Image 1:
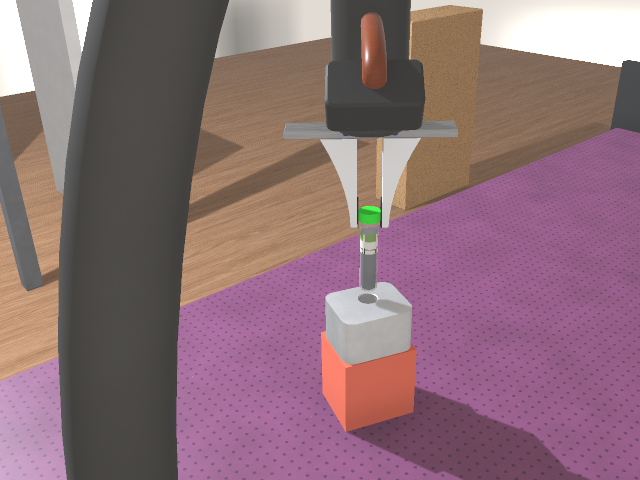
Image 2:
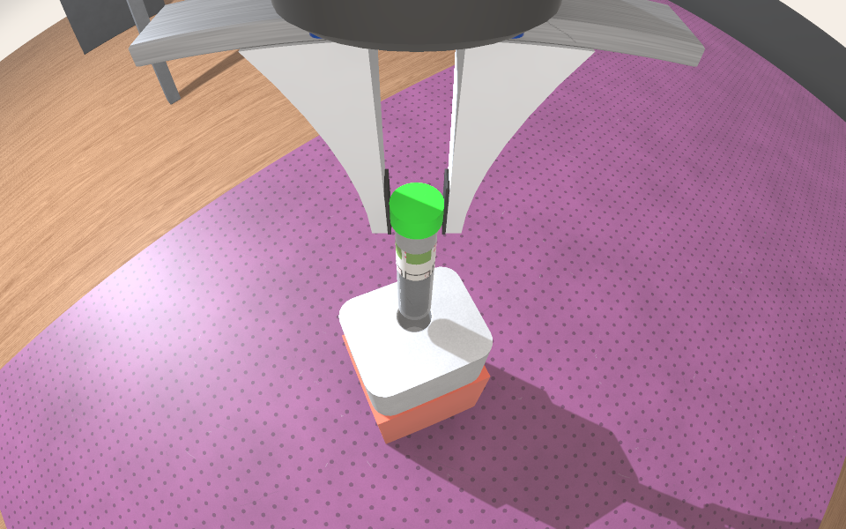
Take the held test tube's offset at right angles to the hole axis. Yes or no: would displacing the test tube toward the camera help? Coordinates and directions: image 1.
No
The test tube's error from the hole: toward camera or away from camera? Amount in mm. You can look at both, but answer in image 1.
Toward camera, 0.8 mm.
